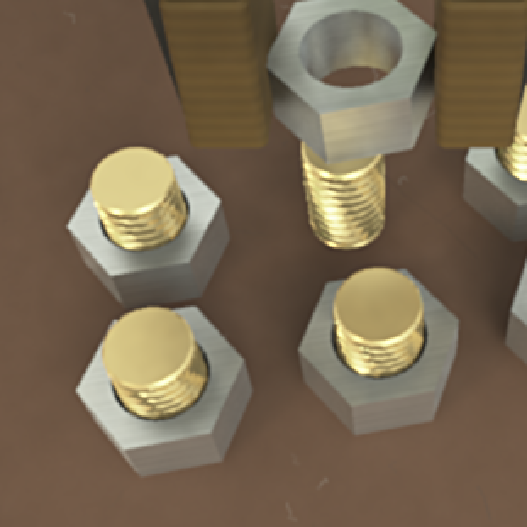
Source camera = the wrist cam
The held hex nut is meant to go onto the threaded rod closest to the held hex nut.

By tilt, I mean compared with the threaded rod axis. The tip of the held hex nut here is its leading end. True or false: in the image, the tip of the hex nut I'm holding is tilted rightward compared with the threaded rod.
True
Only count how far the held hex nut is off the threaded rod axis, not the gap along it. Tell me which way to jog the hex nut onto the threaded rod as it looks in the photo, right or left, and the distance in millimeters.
Left, 2 millimeters
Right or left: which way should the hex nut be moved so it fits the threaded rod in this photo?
left
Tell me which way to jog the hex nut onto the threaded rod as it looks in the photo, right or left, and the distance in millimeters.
Left, 2 millimeters
